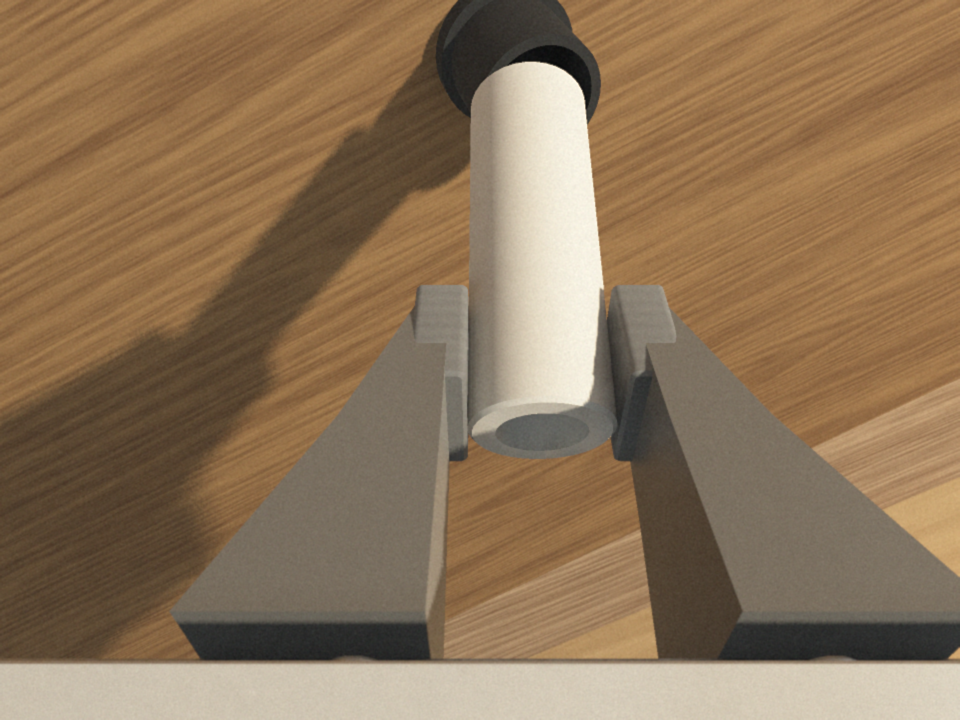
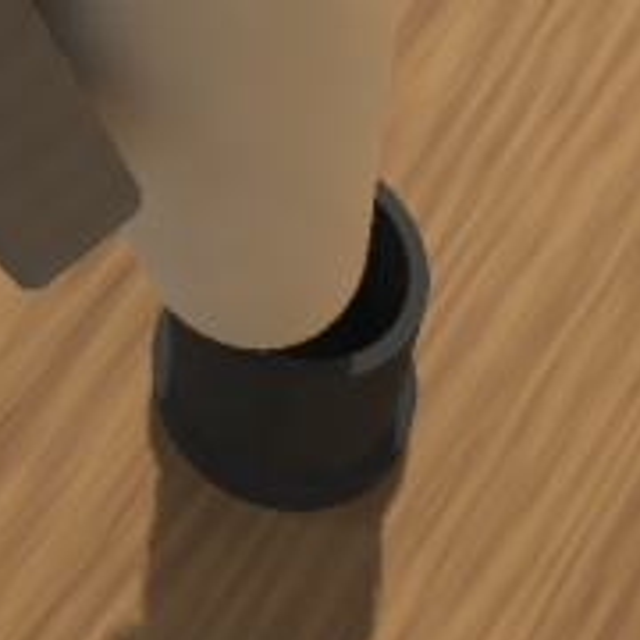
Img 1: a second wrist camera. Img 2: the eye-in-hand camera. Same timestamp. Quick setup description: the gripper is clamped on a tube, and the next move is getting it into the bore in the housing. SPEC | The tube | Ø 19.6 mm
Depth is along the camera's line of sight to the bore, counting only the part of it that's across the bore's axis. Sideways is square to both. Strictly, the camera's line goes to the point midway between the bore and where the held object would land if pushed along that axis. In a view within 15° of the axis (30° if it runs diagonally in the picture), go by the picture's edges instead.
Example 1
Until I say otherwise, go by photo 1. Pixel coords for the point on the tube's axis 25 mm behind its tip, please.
(532, 223)
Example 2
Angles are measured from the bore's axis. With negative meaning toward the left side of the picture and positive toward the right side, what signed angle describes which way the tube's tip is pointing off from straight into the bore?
+22°
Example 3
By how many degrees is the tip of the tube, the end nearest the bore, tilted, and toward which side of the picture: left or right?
22° to the right
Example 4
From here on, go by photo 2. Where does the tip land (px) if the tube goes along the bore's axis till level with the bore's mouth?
(248, 266)
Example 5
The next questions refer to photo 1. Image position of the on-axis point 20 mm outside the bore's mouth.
(584, 157)
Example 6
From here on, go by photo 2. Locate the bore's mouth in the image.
(300, 257)
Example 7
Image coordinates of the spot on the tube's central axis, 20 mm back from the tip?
(230, 121)
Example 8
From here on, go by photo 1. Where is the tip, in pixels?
(527, 111)
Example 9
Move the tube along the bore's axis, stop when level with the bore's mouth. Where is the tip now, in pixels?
(516, 96)
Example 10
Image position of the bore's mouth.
(540, 100)
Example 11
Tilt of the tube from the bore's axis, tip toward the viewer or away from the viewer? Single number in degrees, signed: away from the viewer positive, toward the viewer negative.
-1
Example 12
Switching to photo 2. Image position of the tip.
(249, 222)
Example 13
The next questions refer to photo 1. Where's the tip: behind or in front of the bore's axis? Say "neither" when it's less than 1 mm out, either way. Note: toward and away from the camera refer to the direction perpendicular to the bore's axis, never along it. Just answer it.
In front
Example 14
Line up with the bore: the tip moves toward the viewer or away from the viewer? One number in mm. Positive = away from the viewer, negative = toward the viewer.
+4
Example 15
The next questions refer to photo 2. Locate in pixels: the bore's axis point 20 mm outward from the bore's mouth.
(320, 72)
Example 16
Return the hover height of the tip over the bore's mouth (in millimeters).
6
